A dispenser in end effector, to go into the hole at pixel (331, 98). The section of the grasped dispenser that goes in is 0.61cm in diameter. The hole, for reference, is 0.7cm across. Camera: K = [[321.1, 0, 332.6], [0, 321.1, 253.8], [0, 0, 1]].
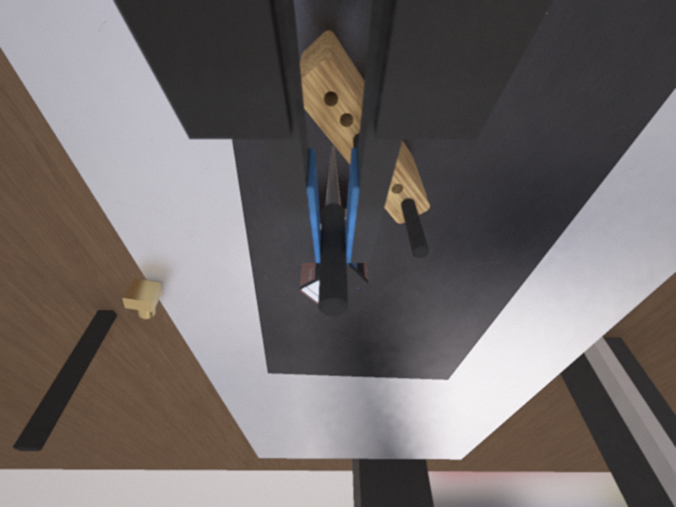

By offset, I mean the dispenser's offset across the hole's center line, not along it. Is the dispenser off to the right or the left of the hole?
It's off to the right.
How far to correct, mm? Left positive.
1 mm
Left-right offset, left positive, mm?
-1 mm
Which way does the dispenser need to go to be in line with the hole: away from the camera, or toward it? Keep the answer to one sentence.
It needs to go toward the camera.
